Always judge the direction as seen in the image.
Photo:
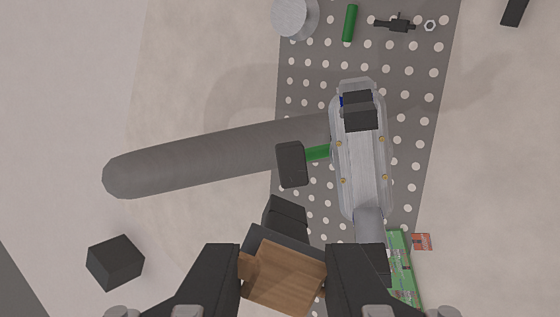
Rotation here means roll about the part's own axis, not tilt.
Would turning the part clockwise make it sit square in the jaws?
No
